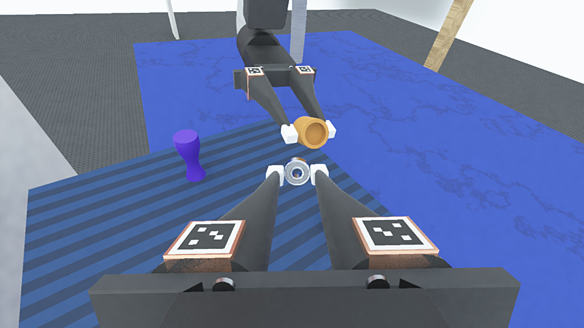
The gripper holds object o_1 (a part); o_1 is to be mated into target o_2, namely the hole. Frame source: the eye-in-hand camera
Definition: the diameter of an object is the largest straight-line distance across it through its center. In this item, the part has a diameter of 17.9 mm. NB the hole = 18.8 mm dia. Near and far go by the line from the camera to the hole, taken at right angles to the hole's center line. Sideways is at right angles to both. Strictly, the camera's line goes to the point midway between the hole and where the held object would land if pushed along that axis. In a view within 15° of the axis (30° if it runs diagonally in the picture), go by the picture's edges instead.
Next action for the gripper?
Swing the part's tail end 11° toward the top of the picture and 18° further from the camera, pivoting on its leading end. Shift the part 30.1 mm toward the top of the picture and 13.8 mm further from the camera. Then guide it straight in.
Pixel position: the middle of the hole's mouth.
(315, 134)
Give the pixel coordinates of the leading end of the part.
(297, 169)
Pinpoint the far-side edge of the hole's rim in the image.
(324, 139)
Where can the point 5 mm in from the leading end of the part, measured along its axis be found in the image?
(297, 172)
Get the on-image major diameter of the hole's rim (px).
23 px
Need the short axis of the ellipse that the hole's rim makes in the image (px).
20 px
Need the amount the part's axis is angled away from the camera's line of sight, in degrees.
18°
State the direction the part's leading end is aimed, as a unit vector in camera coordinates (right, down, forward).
[0.01, -0.29, 0.96]
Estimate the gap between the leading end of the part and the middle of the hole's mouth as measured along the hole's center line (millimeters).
28.2 mm
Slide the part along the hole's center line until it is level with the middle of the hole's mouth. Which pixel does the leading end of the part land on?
(284, 159)
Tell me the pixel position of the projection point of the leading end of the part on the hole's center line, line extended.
(332, 139)
